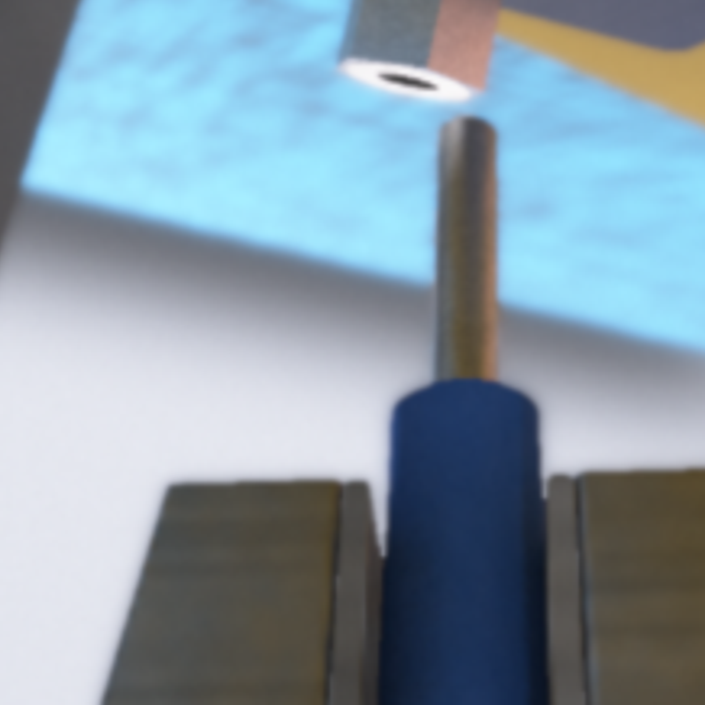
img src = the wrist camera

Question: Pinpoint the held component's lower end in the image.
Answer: (467, 126)
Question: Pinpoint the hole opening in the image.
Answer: (408, 81)
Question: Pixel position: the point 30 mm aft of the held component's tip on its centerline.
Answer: (463, 669)
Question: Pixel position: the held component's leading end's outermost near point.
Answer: (468, 113)
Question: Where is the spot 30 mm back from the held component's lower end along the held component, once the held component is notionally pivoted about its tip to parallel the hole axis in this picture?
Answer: (357, 688)
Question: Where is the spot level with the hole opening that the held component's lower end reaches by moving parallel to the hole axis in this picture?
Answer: (473, 92)
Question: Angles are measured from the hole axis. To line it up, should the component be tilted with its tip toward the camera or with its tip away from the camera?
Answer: Tilt it 25° with its tip toward the camera.
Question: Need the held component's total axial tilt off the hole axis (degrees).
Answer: 26°
